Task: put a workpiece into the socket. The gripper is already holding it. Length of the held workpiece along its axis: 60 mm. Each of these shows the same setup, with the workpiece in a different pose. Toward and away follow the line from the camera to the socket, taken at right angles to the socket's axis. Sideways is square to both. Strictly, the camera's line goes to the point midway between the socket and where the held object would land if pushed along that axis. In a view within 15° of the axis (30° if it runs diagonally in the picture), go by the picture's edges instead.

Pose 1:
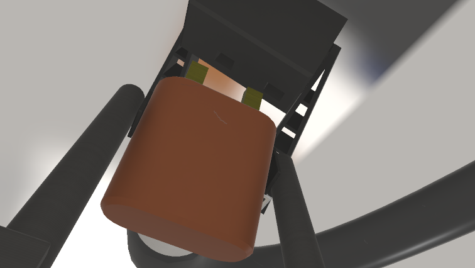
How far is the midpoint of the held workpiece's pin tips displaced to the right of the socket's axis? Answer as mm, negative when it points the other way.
-5.4

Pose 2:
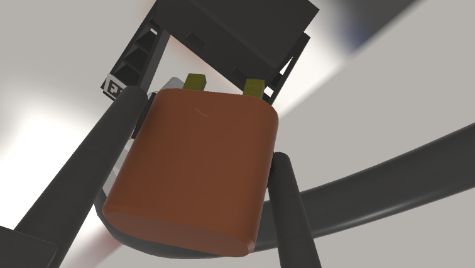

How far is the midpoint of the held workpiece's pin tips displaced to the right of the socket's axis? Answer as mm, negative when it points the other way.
7.5
